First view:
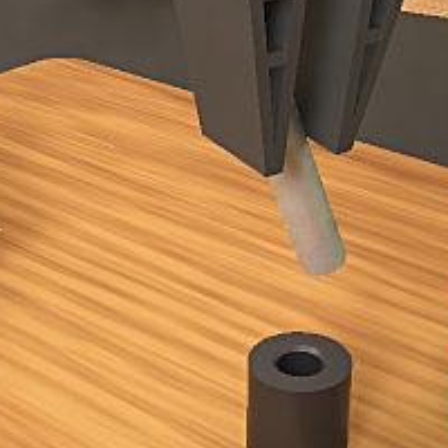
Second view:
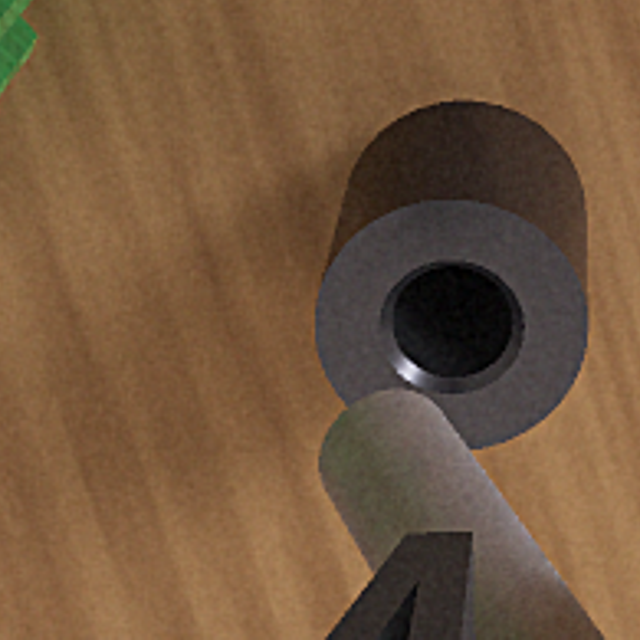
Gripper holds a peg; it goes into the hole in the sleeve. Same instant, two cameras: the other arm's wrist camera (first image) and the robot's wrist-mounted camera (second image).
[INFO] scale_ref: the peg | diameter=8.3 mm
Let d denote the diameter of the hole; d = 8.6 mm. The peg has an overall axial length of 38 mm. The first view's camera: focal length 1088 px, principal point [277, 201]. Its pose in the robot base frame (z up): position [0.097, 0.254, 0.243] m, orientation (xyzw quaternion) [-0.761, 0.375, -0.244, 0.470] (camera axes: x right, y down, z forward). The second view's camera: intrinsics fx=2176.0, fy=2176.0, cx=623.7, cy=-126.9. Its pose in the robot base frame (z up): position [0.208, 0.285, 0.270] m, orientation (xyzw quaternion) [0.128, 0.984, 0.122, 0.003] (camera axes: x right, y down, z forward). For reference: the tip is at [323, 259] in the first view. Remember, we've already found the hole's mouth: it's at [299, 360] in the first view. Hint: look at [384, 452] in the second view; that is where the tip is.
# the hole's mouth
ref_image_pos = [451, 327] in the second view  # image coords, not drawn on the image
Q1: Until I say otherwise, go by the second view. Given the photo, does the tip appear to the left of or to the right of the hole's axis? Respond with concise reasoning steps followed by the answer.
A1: Tip at [384, 452], hole at [451, 327]
Gap along the axis ≈ 21.2 mm
Pushed straight in, it lands at [409, 301]
Its miss has a component of 45.1 px to the left
Scale that way ≈ 14.29 px/mm
Offset = 45.1 / 14.29 = 3.2 mm
Answer: left
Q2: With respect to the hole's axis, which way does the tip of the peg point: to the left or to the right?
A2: left
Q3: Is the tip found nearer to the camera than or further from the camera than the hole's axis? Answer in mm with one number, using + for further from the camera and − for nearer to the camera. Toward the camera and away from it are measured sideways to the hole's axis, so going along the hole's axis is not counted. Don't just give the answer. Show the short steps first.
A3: The second view: tip at [384, 452], hole at [451, 327]
The first view: tip at [323, 259], hole at [299, 360]
Let g be the gap along the axis, d the offset away from the second view's camera, and s the offset to the right in the second view
s ≈ -3.2 mm
In the second view it looks 7.8 mm out along the axis: 0.44 g + 0.9 d + 0.02 s = 7.8
In the first view it looks 17.7 mm out along the axis: 0.83 g + 0.48 d - 0.3 s = 17.7
Solving: g = 21.1 mm, d = -1.6 mm
Answer: -1.6
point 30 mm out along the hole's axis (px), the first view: [304, 214]
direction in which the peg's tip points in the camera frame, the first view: [0.28, 0.74, 0.62]
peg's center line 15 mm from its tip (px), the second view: [467, 580]
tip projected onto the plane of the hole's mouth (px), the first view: [319, 360]
